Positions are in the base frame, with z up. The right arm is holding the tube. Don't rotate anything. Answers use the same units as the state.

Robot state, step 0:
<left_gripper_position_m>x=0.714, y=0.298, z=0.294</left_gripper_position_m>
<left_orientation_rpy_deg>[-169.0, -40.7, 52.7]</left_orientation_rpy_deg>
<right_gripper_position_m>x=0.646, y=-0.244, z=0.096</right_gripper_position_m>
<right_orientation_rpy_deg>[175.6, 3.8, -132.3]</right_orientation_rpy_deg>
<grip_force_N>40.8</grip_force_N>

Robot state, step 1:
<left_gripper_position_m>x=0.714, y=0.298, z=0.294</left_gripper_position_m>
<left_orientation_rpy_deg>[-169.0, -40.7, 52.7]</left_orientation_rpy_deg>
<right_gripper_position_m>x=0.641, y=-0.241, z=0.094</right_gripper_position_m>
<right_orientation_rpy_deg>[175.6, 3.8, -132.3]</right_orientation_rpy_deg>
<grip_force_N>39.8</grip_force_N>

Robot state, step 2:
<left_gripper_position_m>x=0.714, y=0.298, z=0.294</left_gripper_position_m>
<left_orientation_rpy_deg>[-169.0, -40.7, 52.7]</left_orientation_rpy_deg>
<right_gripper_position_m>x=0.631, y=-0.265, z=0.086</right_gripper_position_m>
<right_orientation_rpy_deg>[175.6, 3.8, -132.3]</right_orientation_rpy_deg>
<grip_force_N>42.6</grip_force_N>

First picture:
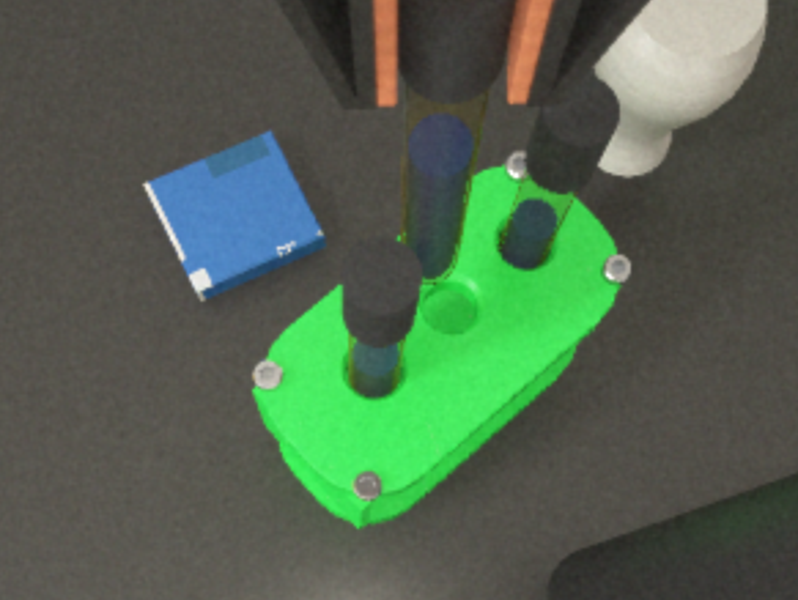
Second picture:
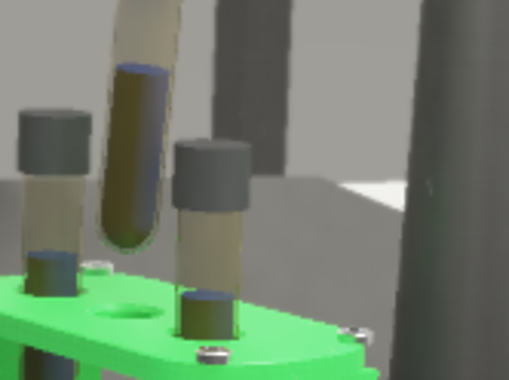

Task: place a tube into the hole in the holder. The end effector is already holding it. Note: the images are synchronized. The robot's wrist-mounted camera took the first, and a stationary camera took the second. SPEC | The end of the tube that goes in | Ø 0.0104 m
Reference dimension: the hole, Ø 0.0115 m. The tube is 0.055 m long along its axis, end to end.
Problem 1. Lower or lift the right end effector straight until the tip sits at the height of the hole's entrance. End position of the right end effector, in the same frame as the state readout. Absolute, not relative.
x=0.631, y=-0.265, z=0.075
